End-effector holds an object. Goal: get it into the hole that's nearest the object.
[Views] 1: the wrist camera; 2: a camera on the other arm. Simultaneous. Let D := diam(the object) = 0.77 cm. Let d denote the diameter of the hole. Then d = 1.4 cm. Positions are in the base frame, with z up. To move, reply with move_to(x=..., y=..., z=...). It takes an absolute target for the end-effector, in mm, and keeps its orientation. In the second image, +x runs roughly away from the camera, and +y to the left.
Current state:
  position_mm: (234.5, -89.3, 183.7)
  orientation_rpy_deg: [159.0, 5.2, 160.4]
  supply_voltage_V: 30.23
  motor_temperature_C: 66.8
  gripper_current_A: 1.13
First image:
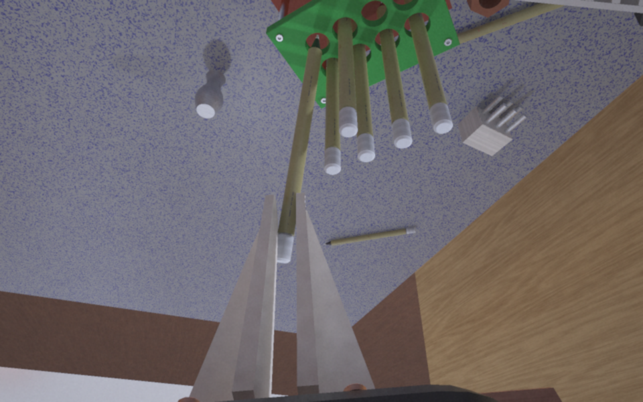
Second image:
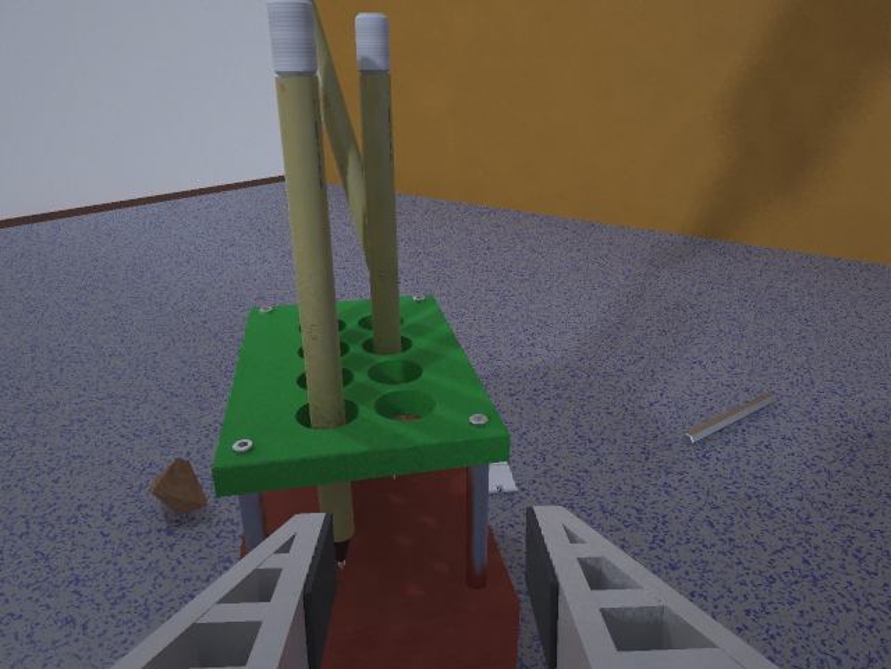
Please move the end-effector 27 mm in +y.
move_to(x=234.5, y=-62.3, z=183.7)

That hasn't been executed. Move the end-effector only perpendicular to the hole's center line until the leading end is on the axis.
move_to(x=236.5, y=-84.0, z=183.7)

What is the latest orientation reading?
[159.0, 5.2, 160.4]
